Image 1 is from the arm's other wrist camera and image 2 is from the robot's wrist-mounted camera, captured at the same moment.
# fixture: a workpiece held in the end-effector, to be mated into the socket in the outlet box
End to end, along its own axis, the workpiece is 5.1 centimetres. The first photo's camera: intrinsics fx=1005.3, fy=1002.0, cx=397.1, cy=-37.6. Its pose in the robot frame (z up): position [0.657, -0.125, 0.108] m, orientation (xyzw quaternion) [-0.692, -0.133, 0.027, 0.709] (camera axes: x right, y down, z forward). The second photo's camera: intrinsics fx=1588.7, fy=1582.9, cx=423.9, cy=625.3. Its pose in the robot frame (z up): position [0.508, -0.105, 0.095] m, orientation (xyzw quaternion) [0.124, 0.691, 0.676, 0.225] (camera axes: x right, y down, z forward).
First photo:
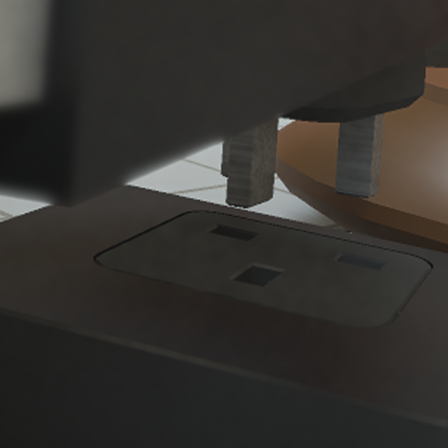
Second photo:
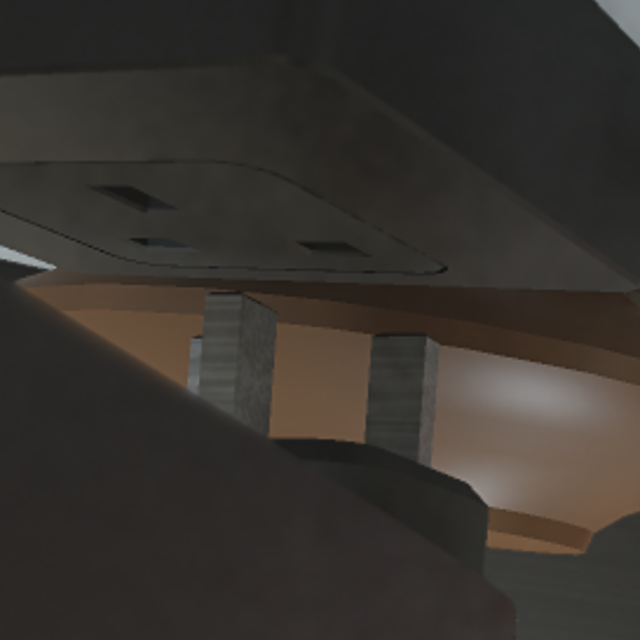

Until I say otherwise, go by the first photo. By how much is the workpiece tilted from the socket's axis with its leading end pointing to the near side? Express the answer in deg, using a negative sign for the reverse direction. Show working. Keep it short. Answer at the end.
If it were straight, the workpiece would be seen about 76° from end-on
It's seen about 78° from end-on
Its tail end leans 78 - 76 = 2° to the far side, so its leading end points to the near side
Answer: 2

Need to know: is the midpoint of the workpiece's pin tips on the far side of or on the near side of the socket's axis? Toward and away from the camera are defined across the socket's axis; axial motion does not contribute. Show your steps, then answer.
The first photo: leading end at (272, 195), socket at (274, 261)
The second photo: leading end at (275, 317), socket at (185, 221)
Let g be the gap along the axis, d the offset away from the first photo's camera, and s the offset to the right in the first photo
s ≈ -2.0 mm
In the first photo it looks 10.2 mm out along the axis: 0.96 g + 0.29 d = 10.2
In the second photo it looks 10.6 mm across the axis (right is positive): 0.84 d - 0.55 s = 10.6
Solving: g = 7.2 mm, d = 11.3 mm
Answer: far side

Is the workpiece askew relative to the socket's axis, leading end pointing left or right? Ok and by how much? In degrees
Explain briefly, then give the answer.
Leading end at (272, 195)
10 mm back along its center line: (276, 134)
If it were straight, that would be at (281, 134)
The difference has a component of 4.8 px left
At about 6.13 px/mm, that's 4.8 / 6.13 = 0.8 mm
Its tail end leans asin(0.8 / 10) = 5° that way, so its leading end points right
Answer: right, 5°

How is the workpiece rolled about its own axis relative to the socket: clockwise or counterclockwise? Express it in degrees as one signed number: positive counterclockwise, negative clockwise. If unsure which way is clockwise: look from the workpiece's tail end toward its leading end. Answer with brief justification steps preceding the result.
Across its leading end, its midline runs from (197, 183) to (351, 207)
Matched to the socket, that would run from (191, 185) to (355, 205)
So it's rolled about 8° clockwise
Answer: -8
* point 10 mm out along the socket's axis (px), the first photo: (284, 196)
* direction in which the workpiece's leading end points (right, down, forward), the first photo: [-0.07, 1.00, -0.02]
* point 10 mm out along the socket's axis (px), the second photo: (171, 320)
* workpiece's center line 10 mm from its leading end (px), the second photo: (268, 411)
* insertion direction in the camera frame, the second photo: [0.14, -0.99, -0.01]
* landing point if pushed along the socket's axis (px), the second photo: (285, 249)
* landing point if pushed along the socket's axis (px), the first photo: (265, 238)

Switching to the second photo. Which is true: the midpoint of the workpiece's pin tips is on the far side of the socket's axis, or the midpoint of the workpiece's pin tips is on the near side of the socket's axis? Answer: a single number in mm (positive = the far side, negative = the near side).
4.8

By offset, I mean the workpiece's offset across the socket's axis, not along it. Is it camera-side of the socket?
No.

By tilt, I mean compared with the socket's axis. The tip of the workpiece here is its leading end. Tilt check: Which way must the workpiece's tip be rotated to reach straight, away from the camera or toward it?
The tip must be rotated 3° toward the camera.

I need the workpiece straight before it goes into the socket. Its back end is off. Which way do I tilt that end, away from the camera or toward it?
Away from the camera.
